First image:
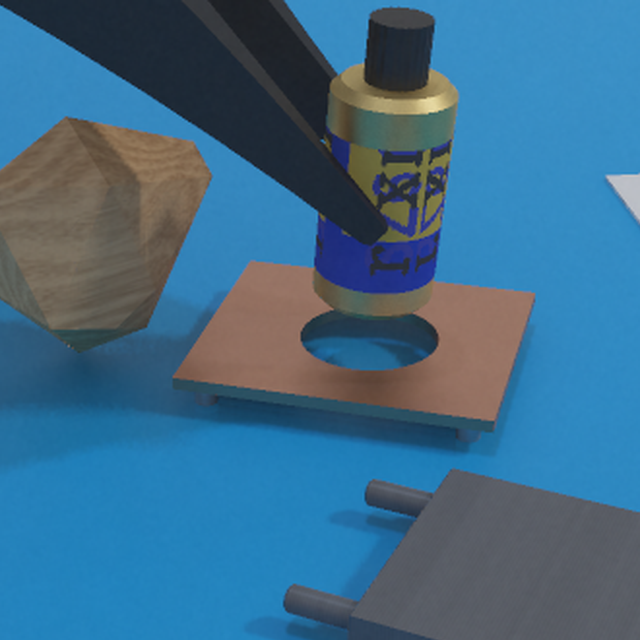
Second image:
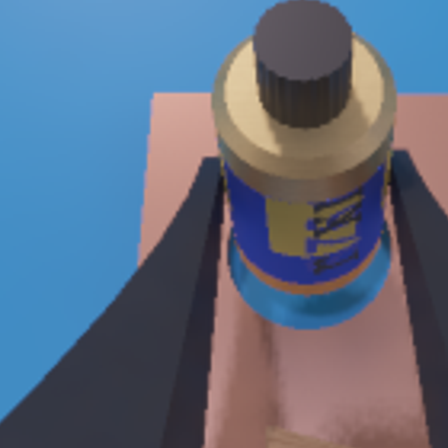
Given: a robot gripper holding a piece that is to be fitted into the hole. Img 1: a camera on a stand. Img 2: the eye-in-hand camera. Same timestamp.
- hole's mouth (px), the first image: (369, 336)
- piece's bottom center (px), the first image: (371, 296)
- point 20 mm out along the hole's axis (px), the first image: (372, 249)
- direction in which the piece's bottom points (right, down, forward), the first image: [-0.04, 0.81, 0.58]
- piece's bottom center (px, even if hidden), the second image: (308, 229)
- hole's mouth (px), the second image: (309, 248)
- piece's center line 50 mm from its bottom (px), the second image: (304, 73)
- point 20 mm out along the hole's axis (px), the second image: (308, 207)
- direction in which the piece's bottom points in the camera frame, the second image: [-0.06, 0.51, 0.86]
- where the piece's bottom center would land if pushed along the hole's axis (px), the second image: (309, 248)
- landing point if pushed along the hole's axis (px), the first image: (369, 336)

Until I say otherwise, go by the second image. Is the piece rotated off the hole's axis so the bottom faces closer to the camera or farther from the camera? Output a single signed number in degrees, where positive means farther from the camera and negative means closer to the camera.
-3.7

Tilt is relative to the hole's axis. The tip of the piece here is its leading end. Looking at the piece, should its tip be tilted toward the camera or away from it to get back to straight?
away

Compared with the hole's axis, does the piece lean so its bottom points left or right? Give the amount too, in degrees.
left, 0.3°

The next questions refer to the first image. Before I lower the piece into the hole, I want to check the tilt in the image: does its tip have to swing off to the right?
Yes
